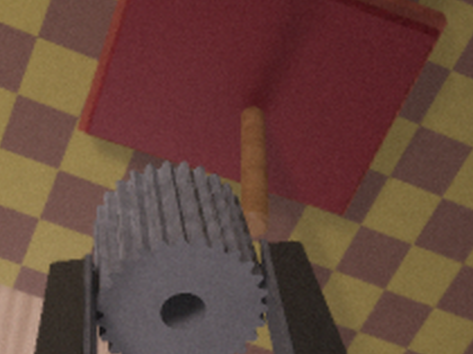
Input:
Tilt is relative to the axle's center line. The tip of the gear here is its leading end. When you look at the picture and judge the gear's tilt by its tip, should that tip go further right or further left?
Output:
The tip should go further right.
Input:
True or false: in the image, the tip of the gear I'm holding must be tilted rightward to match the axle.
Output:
True
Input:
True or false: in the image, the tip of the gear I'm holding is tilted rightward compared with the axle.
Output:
False
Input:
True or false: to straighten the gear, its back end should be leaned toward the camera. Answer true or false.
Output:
false
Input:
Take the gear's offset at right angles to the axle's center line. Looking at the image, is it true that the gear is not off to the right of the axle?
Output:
Yes
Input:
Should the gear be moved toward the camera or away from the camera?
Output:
away from the camera
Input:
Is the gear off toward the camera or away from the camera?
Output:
toward the camera
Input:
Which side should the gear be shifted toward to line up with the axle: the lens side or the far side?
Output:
the far side
